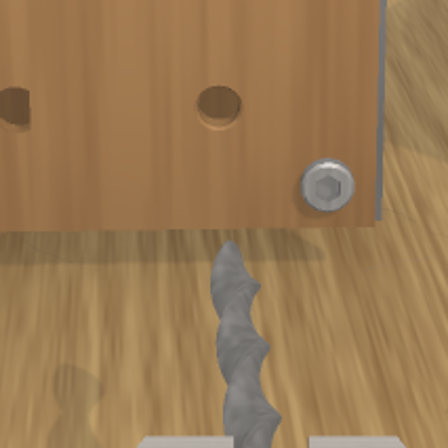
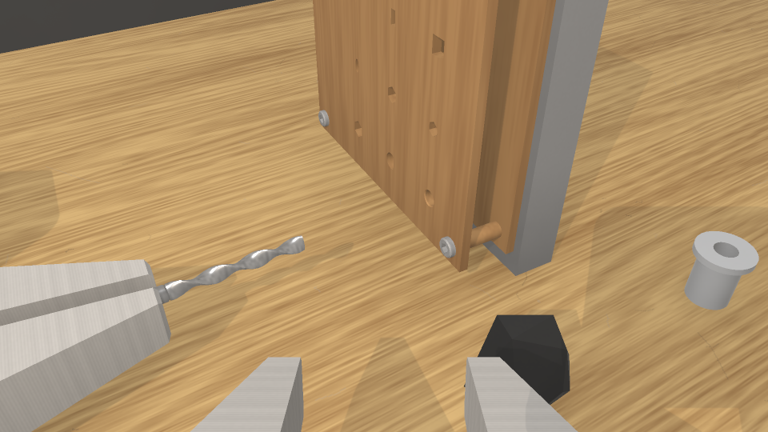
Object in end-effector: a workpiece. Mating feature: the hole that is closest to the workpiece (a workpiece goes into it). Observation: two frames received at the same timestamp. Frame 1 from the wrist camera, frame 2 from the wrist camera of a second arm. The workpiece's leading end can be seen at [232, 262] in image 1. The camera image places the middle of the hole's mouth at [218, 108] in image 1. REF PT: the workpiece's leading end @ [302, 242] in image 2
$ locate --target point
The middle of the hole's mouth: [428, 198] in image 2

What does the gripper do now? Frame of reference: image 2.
Shift the workpiece 1 mm up in the image and 1 mm away from the camera. Then push it straight in.
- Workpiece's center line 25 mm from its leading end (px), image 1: [250, 406]
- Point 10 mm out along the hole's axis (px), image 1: [219, 141]
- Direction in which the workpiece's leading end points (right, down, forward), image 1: [-0.08, -0.32, 0.94]
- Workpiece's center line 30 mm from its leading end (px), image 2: [191, 283]
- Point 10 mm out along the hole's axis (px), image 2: [398, 208]
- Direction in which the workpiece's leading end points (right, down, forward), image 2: [0.85, -0.32, 0.41]
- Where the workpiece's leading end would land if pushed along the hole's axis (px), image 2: [430, 200]
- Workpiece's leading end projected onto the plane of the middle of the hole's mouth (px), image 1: [228, 107]
